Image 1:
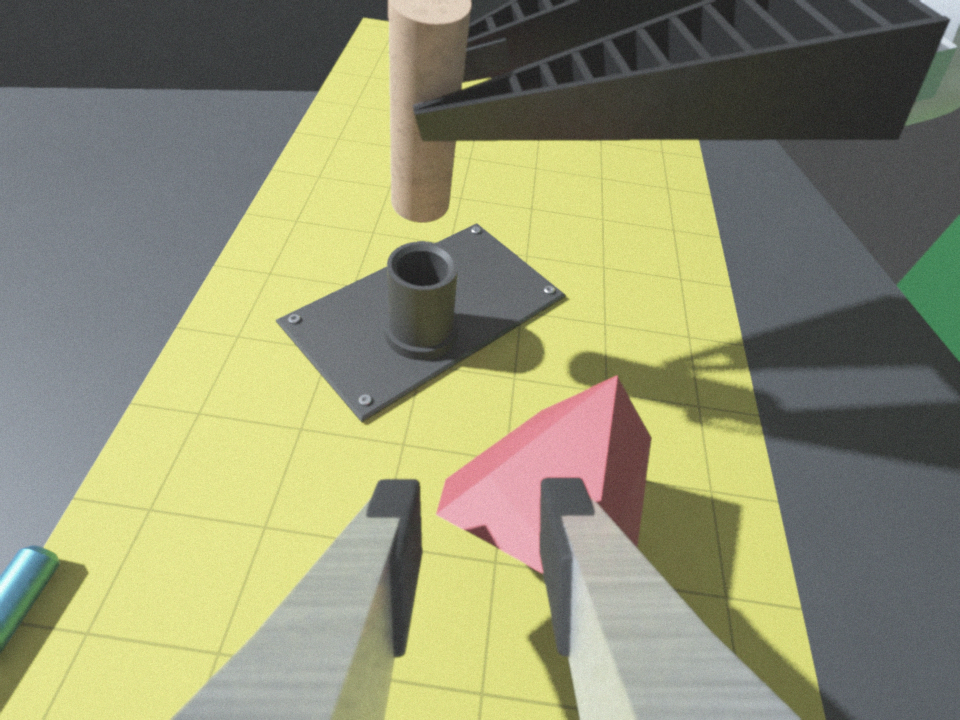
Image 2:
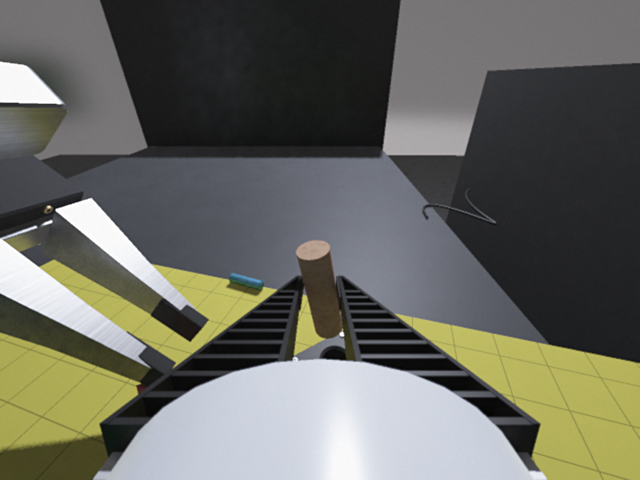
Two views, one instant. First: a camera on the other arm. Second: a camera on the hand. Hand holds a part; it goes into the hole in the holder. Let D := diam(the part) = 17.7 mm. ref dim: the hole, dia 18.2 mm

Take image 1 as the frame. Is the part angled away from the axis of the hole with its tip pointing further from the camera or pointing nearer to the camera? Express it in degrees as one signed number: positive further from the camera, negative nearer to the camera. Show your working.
If it were straight, the part would be seen about 54° from end-on
It's seen about 45° from end-on
Its top leans 54 - 45 = 9° nearer to the camera, so its tip points further from the camera
=> 9

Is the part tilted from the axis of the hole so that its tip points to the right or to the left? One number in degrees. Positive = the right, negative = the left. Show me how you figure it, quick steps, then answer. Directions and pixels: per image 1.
Tip at (420, 201)
50 mm back along its center line: (428, 42)
If it were straight, that would be at (423, 24)
The difference has a component of 4.9 px to the right
At about 4.33 px/mm, that's 4.9 / 4.33 = 1.1 mm
Its top leans asin(1.1 / 50) = 1° that way, so its tip points to the left
=> -1

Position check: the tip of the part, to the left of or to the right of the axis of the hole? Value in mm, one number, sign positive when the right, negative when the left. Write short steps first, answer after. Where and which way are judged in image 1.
Tip at (420, 201), hole at (422, 264)
Gap along the axis ≈ 30.2 mm
Pushed straight in, it lands at (419, 274)
Its miss has a component of 3.0 px to the left
Scale that way ≈ 2.91 px/mm
Offset = 3.0 / 2.91 = 1.0 mm
=> -1.0

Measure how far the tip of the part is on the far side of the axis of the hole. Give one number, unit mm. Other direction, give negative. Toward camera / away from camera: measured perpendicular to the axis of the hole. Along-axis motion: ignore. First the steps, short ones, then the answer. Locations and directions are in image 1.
Image 1: tip at (420, 201), hole at (422, 264)
Image 2: tip at (328, 326), hole at (335, 358)
Let g be the gap along the axis, d the offset away from image 1's camera, and s the offset to the right in image 1
s ≈ -1.0 mm
In image 1 it looks 18.9 mm out along the axis: 0.74 g + 0.67 d = 18.9
In image 2 it looks -5.0 mm across the axis (right is positive): 1.0 d - 0.02 s = -5.0
Solving: g = 30.1 mm, d = -5.0 mm
=> -5.0
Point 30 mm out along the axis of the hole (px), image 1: (424, 191)
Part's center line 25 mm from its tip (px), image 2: (322, 298)
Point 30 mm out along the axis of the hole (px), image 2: (336, 329)
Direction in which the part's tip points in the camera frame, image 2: [0.15, 0.84, 0.52]
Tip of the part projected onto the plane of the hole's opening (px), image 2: (327, 356)

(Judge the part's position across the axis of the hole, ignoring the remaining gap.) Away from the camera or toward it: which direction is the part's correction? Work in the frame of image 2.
Toward the camera.

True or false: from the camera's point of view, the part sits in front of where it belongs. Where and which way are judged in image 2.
False
